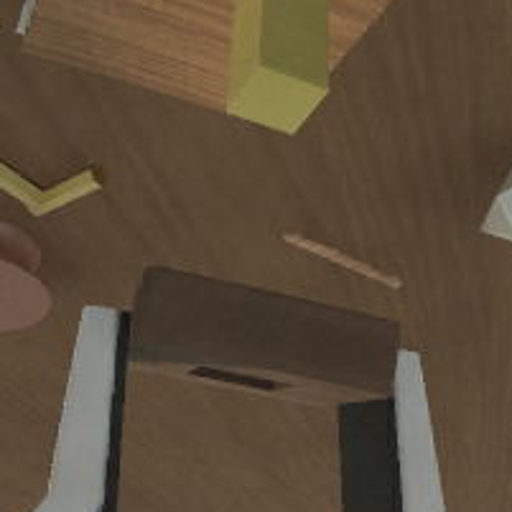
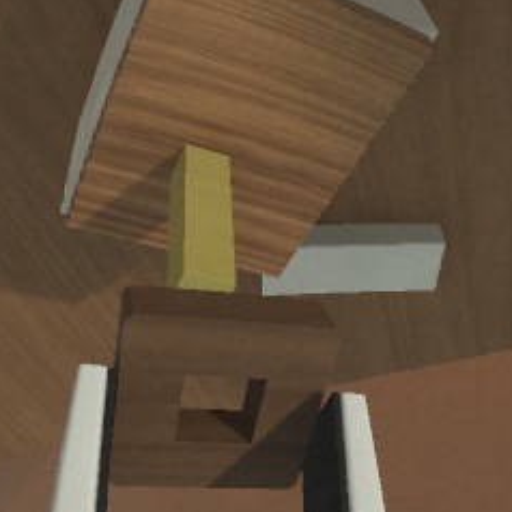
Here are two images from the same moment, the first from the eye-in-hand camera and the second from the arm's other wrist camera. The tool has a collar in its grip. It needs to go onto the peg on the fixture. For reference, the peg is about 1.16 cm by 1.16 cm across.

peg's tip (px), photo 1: [276, 101]
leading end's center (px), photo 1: [251, 313]
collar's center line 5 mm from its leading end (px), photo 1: [245, 346]
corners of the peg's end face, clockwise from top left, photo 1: [259, 65], [329, 91], [293, 134], [226, 112]
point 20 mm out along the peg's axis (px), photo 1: [273, 205]
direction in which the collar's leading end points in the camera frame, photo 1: [0.18, -0.98, 0.03]
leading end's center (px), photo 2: [211, 377]
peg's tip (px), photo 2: [200, 297]
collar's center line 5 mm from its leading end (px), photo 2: [215, 394]
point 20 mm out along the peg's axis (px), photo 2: [201, 370]
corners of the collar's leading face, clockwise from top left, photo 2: [122, 283], [327, 300], [283, 455], [106, 450]
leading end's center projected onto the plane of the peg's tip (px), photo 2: [208, 257]
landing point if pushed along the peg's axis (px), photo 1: [259, 149]
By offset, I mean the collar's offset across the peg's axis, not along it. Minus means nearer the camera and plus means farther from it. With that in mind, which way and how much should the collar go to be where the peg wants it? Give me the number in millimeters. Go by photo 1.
-12 mm
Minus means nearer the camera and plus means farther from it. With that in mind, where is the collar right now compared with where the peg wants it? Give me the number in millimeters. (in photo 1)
+12 mm
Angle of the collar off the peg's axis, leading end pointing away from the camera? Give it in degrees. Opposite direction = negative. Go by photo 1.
-18
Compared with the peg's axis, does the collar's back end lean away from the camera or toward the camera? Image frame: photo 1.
away
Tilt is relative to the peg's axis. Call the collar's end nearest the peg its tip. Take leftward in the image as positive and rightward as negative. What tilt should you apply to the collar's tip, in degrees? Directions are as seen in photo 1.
8°
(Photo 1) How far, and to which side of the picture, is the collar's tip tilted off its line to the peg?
8° to the right
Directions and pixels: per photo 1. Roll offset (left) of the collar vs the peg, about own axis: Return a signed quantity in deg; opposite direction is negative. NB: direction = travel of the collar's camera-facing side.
10
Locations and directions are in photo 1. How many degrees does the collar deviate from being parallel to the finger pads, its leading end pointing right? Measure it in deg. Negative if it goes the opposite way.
4
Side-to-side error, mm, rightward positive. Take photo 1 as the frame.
-2 mm
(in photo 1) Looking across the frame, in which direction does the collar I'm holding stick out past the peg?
To the left.
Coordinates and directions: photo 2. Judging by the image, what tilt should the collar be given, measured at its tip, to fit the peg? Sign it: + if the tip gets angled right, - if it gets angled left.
7°
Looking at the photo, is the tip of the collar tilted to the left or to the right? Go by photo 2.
To the left.
